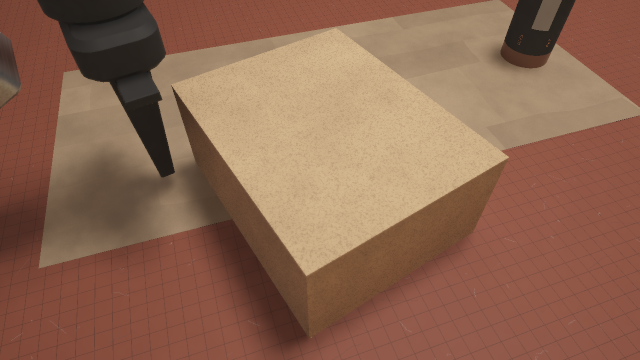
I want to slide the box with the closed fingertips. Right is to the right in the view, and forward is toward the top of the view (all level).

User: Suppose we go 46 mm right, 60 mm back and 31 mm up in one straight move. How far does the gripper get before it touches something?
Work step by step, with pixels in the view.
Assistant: Path of the gripper's tip: [166, 171] to [202, 208]
Height above the table: 11 mm to 42 mm
Nothing is in the way.
Answer: All the way
